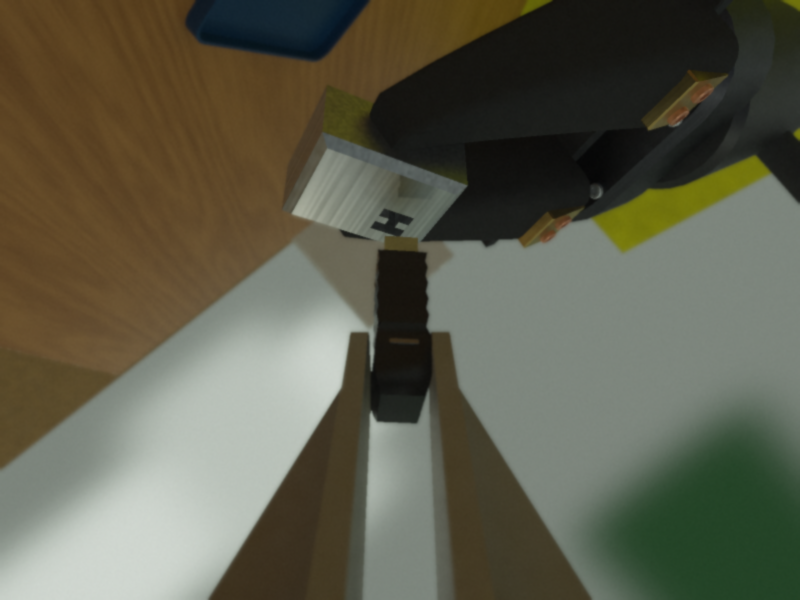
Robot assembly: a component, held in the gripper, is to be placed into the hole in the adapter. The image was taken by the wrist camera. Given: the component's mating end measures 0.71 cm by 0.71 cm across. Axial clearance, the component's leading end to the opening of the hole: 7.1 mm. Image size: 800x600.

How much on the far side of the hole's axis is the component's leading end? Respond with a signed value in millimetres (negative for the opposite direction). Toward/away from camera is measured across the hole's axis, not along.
-0.7
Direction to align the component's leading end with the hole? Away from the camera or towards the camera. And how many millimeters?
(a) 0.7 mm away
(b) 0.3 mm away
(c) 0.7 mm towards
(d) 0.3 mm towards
a
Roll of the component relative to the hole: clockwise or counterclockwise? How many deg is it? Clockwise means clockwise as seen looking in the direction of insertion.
Counterclockwise, 21°
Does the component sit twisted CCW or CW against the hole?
It sits twisted 21° CCW.
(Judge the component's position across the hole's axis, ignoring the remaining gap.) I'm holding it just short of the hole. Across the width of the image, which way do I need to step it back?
To the left.
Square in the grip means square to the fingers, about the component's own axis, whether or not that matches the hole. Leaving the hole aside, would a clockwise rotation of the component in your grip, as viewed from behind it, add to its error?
Yes
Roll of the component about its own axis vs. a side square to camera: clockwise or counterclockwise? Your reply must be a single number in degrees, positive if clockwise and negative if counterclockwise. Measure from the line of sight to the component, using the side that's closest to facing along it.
5
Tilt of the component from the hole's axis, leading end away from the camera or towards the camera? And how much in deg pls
0°
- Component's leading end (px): (399, 246)
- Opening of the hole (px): (391, 223)
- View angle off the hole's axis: 50°
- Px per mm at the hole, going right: 4.5
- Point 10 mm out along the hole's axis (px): (391, 258)
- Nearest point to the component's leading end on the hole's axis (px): (391, 248)
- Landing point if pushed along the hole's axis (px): (399, 221)
